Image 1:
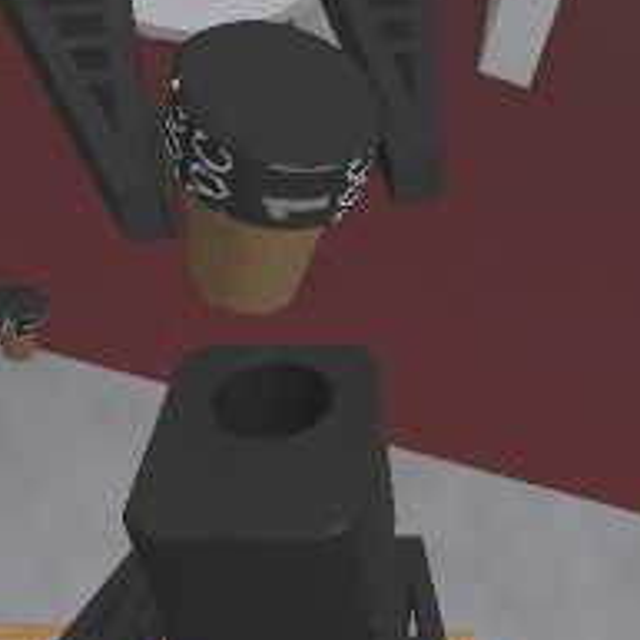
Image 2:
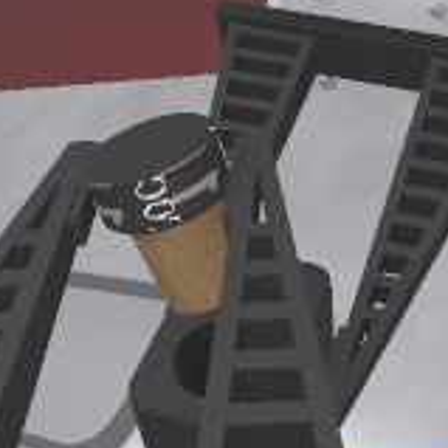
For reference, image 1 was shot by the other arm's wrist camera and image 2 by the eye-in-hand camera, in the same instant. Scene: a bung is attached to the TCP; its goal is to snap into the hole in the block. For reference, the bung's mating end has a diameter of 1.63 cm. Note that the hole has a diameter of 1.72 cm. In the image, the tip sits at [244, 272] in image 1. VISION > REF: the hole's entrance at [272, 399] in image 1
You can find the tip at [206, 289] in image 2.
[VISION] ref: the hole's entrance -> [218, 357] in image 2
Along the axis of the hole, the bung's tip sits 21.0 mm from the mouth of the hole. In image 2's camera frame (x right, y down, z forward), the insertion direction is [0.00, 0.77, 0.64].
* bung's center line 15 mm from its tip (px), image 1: [262, 186]
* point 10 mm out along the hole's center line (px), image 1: [260, 341]
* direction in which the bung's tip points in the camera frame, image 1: [-0.33, 0.53, 0.78]
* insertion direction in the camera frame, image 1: [0.00, 0.73, 0.68]
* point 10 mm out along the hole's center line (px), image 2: [212, 326]
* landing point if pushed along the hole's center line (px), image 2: [219, 357]
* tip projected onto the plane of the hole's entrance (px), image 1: [270, 400]
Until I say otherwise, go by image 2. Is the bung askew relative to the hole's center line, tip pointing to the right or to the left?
right
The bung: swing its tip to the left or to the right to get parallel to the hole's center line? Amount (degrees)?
10 degrees left
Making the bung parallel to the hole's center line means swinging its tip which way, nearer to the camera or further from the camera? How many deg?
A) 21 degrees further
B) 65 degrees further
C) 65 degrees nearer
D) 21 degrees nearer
A
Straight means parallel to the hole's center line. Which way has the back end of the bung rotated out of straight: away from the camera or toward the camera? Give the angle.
Away from the camera, 21°
